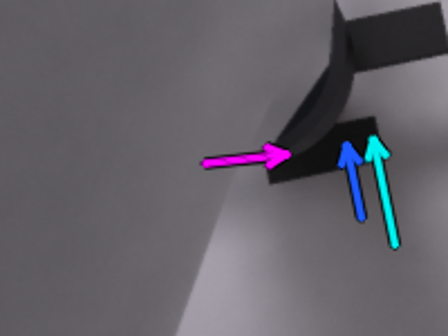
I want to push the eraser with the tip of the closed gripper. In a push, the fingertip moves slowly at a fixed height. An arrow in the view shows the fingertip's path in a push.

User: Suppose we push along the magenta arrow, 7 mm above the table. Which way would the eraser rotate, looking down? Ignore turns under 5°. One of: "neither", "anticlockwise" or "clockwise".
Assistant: neither

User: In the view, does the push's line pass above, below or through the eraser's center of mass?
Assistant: Through it

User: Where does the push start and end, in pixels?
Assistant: From [205, 163] to [285, 154]
